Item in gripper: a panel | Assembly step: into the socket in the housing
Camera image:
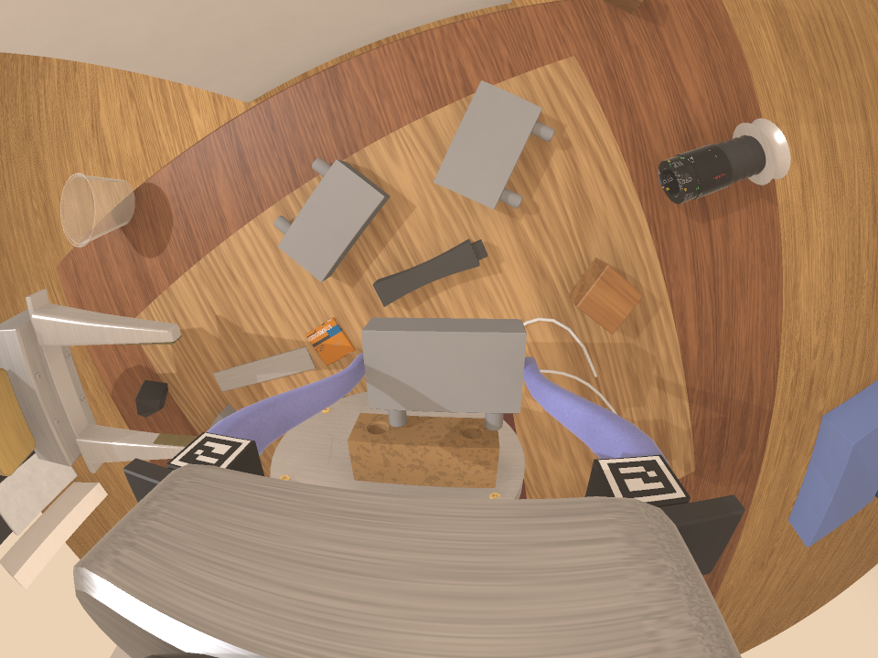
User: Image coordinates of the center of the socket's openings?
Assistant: (424, 430)

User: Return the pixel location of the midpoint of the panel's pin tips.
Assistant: (445, 425)

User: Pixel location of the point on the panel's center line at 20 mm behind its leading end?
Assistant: (444, 387)

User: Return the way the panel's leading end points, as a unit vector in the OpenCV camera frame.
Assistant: [0.02, 0.94, 0.35]

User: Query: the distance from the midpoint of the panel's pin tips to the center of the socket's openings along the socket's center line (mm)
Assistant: 2.2

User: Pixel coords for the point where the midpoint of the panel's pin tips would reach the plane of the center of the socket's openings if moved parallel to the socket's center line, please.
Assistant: (445, 429)

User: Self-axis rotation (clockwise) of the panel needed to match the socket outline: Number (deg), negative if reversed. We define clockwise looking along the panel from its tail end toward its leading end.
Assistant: -1

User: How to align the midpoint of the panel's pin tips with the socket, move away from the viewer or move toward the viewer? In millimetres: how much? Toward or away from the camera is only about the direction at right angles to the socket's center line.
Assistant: 0.9 mm toward

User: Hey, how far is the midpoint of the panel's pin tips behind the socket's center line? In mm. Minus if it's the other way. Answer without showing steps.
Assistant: 0.9

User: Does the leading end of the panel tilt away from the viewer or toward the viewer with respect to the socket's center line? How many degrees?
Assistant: 0°

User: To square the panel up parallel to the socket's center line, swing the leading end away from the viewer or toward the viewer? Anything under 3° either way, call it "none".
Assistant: none

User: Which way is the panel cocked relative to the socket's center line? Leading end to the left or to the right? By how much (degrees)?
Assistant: 1° right

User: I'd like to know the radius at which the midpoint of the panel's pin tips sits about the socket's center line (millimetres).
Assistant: 9.6
